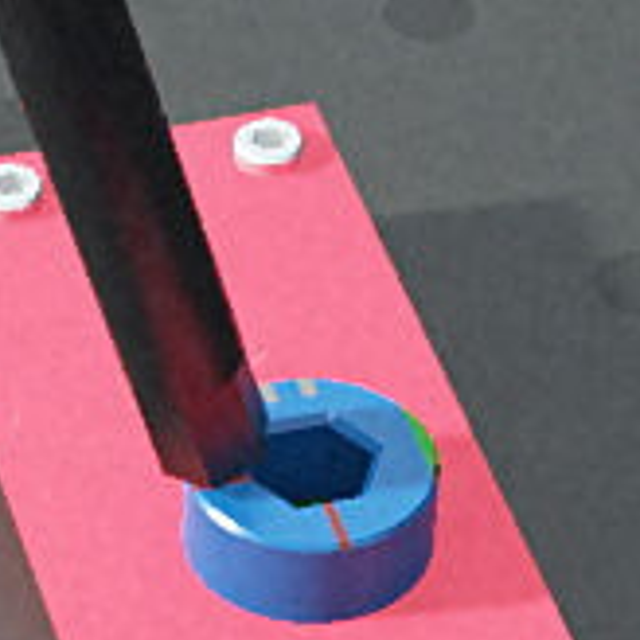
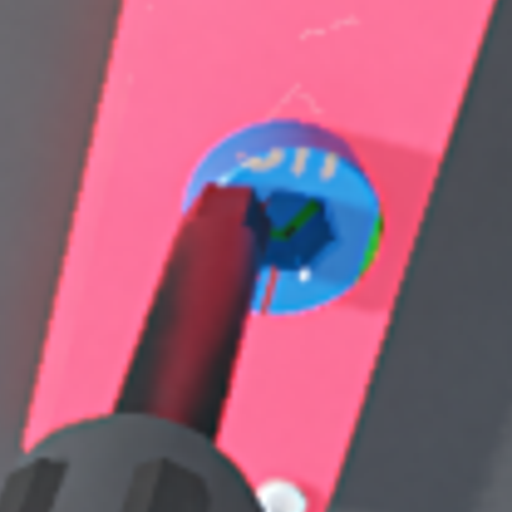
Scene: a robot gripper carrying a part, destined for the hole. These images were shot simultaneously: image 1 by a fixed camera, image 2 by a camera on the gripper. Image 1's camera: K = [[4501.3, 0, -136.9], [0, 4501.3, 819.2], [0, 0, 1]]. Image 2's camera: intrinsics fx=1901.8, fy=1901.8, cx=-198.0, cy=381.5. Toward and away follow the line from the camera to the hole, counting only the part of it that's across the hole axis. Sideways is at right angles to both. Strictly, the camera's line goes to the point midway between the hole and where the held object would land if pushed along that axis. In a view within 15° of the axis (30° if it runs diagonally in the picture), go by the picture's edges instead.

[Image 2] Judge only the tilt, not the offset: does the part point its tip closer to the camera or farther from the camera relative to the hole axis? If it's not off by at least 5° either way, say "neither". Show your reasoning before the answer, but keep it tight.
Tip at [227, 218]
50 mm back along its center line: [151, 466]
If it were straight, that would be at [331, 499]
The difference has a component of 78.1 px closer to the camera
At about 10.73 px/mm, that's 78.1 / 10.73 = 7.3 mm
Its back end leans asin(7.3 / 50) = 8° that way, so its tip points farther from the camera
Answer: Farther

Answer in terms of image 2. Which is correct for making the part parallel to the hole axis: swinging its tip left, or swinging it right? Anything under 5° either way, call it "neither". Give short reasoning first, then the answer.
Tip at [227, 218]
50 mm back along its center line: [151, 466]
If it were straight, that would be at [331, 499]
The difference has a component of 153.8 px left
At about 13.17 px/mm, that's 153.8 / 13.17 = 11.7 mm
Its back end leans asin(11.7 / 50) = 14° that way, so its tip points right
Answer: Left

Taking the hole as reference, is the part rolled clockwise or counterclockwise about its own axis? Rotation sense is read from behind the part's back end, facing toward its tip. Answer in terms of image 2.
Counterclockwise

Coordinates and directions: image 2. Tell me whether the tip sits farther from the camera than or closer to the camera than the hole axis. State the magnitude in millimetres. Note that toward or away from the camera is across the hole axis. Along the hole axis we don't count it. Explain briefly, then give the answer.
Image 2: tip at [227, 218], hole at [288, 235]
Image 1: tip at [217, 450], hole at [312, 459]
Let g be the gap along the axis, d the offset away from image 2's camera, and s the offset to the right in image 2
s ≈ -4.9 mm
In image 2 it looks -4.0 mm out along the axis: 0.48 g + 0.88 d + 0.02 s = -4.0
In image 1 it looks 0.4 mm out along the axis: 0.74 g - 0.42 d + 0.54 s = 0.4
Solving: g = 1.2 mm, d = -5.1 mm
Answer: 5.1 mm closer

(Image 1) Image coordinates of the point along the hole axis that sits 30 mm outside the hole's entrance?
[329, 139]

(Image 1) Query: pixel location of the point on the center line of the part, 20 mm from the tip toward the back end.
[149, 263]

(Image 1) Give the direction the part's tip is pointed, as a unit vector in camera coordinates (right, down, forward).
[0.30, 0.60, 0.75]

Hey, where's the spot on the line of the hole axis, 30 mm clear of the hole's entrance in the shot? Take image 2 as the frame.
[353, 387]

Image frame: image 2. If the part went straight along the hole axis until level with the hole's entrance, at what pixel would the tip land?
[225, 213]

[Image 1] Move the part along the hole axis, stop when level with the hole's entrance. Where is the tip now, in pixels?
[217, 462]

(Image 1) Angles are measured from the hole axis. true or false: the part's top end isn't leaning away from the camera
true

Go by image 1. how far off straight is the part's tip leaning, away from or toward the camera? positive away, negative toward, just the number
+5°
